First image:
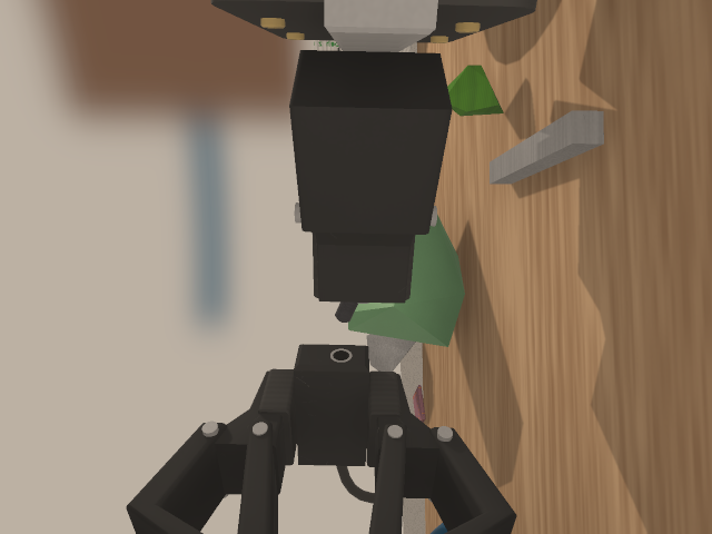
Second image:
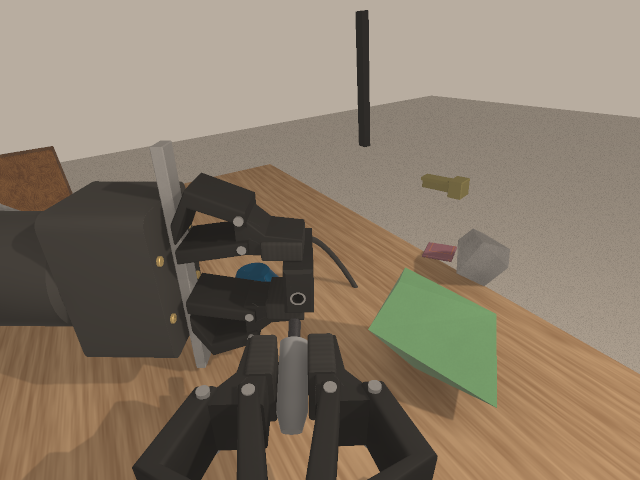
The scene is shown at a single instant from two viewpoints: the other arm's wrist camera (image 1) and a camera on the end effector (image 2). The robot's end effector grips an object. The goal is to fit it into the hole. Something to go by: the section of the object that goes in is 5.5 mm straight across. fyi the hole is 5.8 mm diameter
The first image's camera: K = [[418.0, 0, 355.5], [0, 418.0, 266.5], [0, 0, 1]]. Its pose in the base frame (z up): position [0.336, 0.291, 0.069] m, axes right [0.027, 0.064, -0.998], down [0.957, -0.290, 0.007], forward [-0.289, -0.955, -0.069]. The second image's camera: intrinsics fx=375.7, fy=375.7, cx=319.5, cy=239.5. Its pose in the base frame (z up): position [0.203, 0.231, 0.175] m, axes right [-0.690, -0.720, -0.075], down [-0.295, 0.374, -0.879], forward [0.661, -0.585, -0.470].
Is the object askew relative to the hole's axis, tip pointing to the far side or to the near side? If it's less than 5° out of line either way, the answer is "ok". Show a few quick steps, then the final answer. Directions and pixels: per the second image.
Tip at (294, 320)
30 mm back along its center line: (292, 387)
If it were straight, that would be at (293, 372)
The difference has a component of 19.8 px to the far side
At about 1.82 px/mm, that's 19.8 / 1.82 = 10.9 mm
Its back end leans asin(10.9 / 30) = 21° that way, so its tip points to the near side
So: near side
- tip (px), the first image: (341, 319)
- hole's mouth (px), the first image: (341, 355)
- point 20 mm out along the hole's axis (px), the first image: (341, 305)
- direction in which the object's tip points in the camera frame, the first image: [-0.38, 0.83, 0.41]
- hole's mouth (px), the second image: (297, 298)
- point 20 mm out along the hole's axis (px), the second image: (297, 326)
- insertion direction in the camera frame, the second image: [-0.04, -0.47, 0.88]
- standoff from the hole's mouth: 15.6 mm
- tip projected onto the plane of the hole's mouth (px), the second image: (295, 299)
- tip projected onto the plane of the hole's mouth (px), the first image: (341, 357)
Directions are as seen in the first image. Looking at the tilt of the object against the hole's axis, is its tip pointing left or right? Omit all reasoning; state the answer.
left
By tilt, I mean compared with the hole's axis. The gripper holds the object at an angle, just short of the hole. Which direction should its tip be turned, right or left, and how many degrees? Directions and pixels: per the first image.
Right, 21 degrees
